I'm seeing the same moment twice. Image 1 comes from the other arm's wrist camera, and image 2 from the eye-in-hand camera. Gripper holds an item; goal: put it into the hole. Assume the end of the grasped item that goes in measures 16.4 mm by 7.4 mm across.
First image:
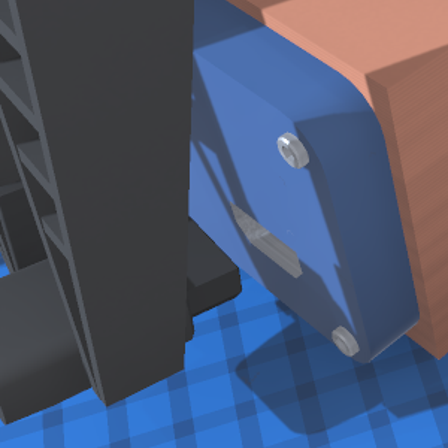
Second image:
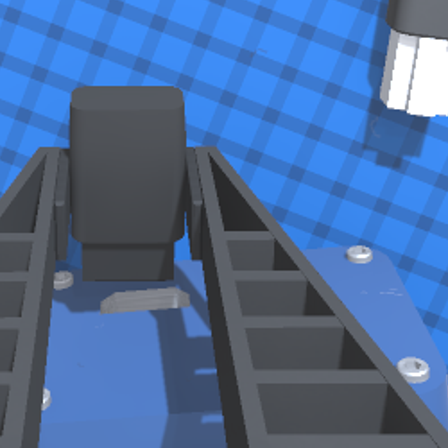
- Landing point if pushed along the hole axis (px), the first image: x=266, y=221
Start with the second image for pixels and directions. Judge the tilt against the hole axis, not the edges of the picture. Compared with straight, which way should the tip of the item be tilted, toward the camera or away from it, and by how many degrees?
Toward the camera, 9°
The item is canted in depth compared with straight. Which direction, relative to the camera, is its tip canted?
Away from the camera
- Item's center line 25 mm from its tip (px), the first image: x=43, y=333
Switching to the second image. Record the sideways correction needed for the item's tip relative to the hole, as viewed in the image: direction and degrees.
Right, 6°
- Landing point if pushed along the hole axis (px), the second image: x=133, y=317
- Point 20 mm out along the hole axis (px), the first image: x=156, y=320
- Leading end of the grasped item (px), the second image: x=127, y=269
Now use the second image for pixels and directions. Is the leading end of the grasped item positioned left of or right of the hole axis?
Left
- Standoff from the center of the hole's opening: 9 mm
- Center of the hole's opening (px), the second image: x=144, y=300
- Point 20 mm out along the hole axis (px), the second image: x=133, y=199
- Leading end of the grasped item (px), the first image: x=214, y=257
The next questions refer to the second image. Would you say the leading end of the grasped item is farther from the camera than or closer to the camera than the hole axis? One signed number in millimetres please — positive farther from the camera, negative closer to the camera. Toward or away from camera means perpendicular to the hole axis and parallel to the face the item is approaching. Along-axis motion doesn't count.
-6
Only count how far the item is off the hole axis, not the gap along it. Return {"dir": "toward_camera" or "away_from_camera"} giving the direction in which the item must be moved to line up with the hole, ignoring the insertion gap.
{"dir": "away_from_camera"}
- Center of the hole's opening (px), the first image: x=267, y=243
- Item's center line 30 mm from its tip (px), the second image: x=127, y=119
